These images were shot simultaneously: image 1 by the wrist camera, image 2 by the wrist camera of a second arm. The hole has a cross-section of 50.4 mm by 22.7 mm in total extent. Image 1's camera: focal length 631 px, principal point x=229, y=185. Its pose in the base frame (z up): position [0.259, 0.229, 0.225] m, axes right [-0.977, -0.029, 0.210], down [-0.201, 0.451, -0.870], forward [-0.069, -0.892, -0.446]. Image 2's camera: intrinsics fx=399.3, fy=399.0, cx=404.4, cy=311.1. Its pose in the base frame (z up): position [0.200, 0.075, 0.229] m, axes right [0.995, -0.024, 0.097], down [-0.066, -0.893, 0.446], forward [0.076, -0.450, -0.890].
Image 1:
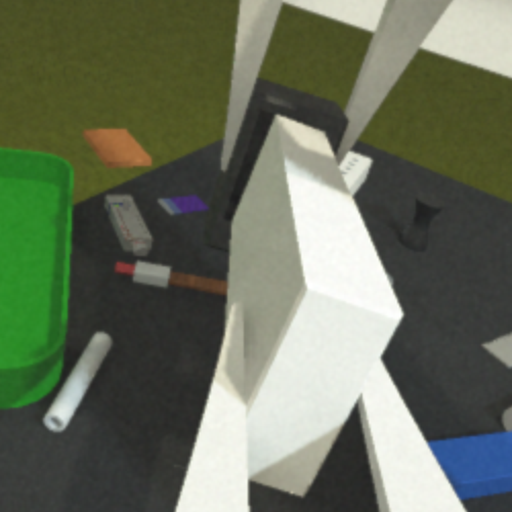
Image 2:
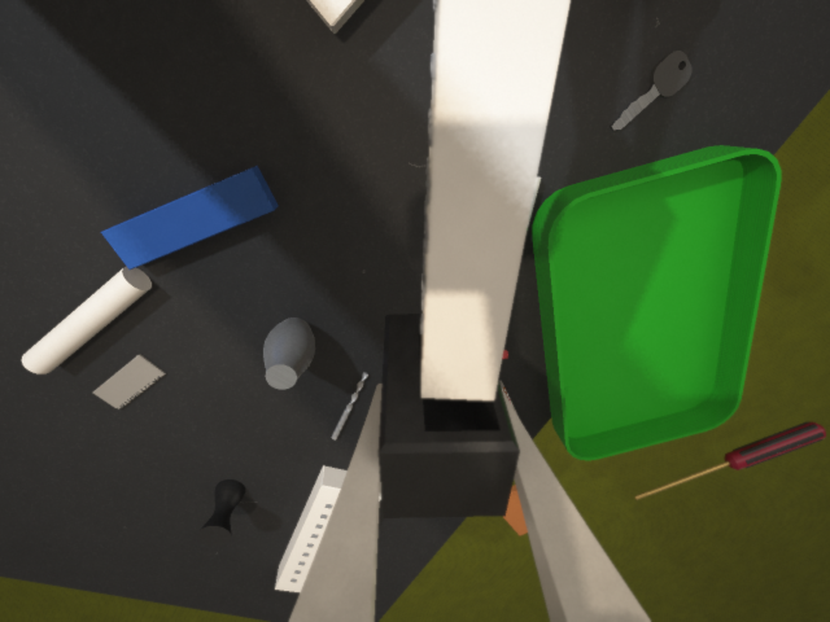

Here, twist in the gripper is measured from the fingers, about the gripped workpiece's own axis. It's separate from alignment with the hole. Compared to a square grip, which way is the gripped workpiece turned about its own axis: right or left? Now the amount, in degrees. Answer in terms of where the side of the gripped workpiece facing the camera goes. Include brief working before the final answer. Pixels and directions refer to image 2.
Across its tip, its midline runs from x=424, y=345 to x=480, y=348
Square in the fingers, that would run from x=426, y=352 to x=477, y=341
So it's rolled about 22° left
Answer: Left, 22°
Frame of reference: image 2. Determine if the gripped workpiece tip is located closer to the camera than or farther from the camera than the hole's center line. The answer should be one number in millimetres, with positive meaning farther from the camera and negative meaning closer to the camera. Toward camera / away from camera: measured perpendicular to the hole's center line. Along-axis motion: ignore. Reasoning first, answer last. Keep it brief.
Image 2: tip at x=452, y=346, hole at x=453, y=373
Image 1: tip at x=276, y=177, hole at x=267, y=173
Let g be the gap along the axis, d the offset away from image 2's camera, and s the offset to the right in image 2
s ≈ -0.9 mm
In image 2 it looks 8.5 mm out along the axis: 0.74 g + 0.67 d = 8.5
In image 1 it looks 3.5 mm across the axis (right is positive): -0.58 d - 0.81 s = 3.5
Solving: g = 15.8 mm, d = -4.8 mm
Answer: -4.8
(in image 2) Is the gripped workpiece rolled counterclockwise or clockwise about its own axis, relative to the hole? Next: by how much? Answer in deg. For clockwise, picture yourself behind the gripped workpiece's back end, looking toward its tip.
Clockwise, 3°
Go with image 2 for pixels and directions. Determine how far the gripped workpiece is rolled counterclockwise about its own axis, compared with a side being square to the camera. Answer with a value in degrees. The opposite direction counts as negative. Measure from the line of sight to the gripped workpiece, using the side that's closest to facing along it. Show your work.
Across its tip, its midline runs from x=424, y=345 to x=480, y=348
Square to the camera, that would run from x=424, y=343 to x=480, y=350
So it's rolled about 7° counterclockwise
Answer: 7
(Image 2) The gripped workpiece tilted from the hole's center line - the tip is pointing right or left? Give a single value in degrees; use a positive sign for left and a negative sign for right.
1
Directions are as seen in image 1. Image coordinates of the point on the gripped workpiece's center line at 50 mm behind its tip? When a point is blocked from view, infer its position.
x=283, y=229
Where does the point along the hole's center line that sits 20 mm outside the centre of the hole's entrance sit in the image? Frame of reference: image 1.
x=269, y=190
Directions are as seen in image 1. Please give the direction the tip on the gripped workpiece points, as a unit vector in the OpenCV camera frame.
[0.03, -0.34, 0.94]
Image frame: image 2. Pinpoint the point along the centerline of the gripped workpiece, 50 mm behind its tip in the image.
x=467, y=191
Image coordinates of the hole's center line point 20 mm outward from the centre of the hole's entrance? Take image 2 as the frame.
x=456, y=327
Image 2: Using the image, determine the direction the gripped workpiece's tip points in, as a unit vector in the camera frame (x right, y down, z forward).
[-0.01, 0.83, 0.55]
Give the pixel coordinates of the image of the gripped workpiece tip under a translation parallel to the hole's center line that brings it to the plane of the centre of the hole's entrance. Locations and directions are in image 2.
x=450, y=383
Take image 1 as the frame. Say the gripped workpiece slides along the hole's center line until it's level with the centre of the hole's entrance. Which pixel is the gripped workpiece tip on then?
x=274, y=165
